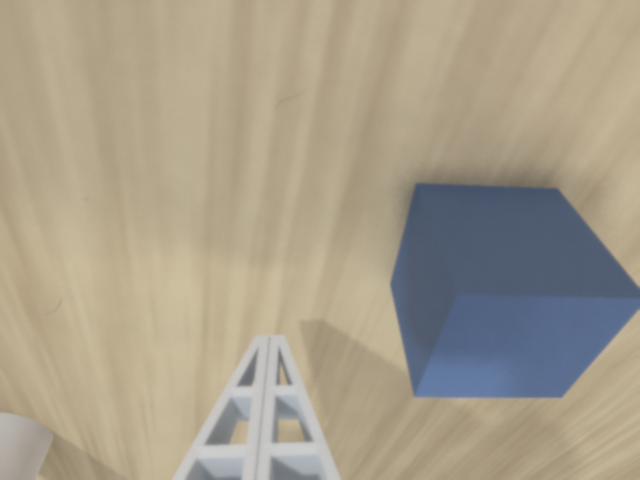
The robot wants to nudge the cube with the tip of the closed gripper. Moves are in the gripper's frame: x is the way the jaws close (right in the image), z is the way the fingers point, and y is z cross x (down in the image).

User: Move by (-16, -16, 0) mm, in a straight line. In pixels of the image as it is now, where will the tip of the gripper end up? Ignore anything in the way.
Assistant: (187, 299)

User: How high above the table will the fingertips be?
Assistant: 20 mm

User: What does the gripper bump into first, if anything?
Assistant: Nothing

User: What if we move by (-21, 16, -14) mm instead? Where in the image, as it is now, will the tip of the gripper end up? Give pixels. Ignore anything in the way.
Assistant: (185, 432)

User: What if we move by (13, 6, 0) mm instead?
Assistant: (325, 355)

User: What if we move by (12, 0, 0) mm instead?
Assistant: (322, 340)

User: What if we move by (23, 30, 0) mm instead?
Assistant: (360, 402)

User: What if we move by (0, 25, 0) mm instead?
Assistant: (277, 395)
